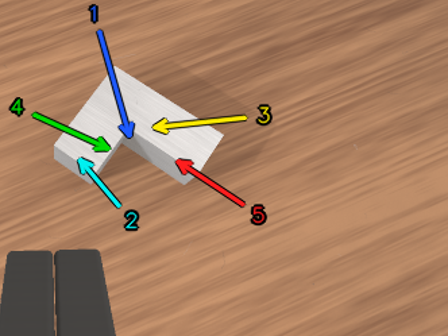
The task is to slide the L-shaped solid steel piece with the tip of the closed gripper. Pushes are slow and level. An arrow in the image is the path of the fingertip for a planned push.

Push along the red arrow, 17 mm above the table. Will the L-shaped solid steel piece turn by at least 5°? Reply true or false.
false
